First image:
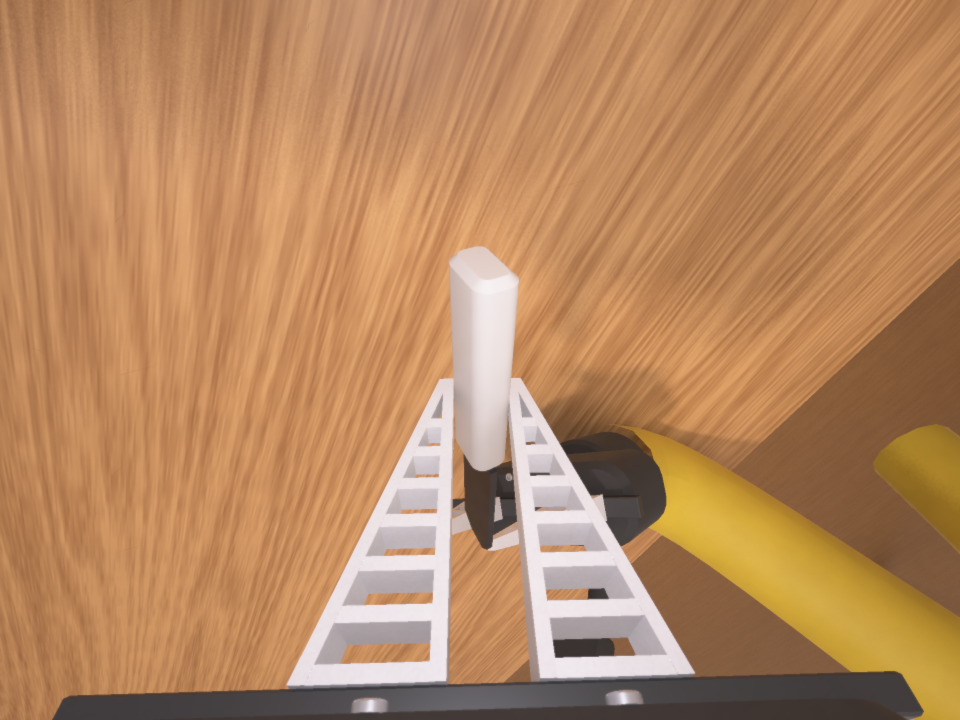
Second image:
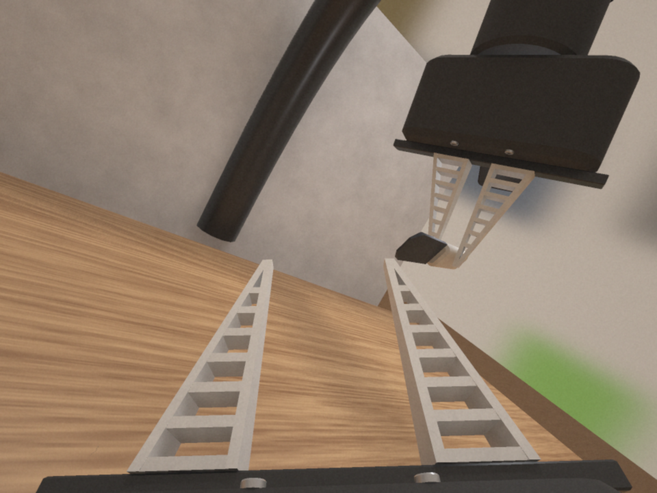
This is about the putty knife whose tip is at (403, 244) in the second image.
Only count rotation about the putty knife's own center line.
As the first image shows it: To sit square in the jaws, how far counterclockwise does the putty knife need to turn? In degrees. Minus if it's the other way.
-26
